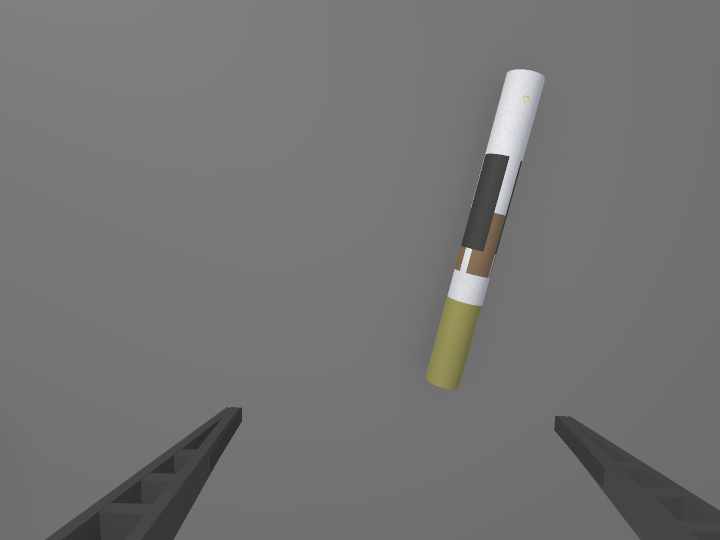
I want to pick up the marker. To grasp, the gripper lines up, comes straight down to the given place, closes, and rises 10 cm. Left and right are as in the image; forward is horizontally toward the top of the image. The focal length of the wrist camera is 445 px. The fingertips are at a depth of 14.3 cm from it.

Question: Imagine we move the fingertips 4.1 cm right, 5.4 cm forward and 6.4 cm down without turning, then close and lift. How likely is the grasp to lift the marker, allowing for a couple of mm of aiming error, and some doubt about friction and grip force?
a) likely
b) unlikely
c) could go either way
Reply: c

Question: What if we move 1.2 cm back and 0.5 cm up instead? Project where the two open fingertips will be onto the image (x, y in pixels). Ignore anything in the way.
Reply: [238, 458] and [558, 467]

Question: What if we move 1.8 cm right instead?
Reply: [298, 414] and [612, 423]

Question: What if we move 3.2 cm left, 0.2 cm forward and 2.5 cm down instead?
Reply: [177, 379] and [441, 386]
